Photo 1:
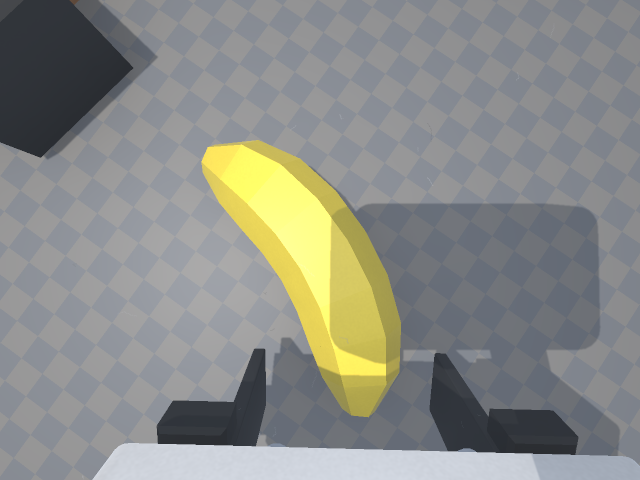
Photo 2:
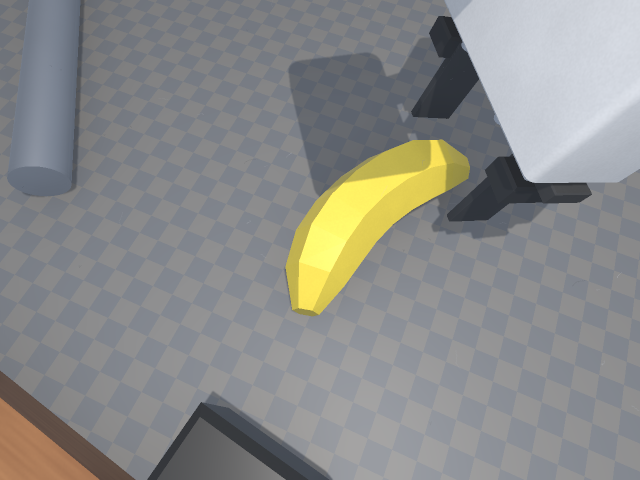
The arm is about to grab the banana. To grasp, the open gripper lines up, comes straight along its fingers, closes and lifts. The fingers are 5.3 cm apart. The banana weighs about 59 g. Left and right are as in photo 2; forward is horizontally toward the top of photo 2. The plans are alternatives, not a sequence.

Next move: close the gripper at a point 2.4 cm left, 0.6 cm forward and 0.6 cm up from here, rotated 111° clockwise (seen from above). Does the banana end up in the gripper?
No.

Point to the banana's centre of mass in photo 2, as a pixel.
[372, 206]

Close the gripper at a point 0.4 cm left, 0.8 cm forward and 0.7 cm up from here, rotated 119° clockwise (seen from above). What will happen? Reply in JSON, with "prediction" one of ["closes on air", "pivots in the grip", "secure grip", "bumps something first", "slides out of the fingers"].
{"prediction": "slides out of the fingers"}
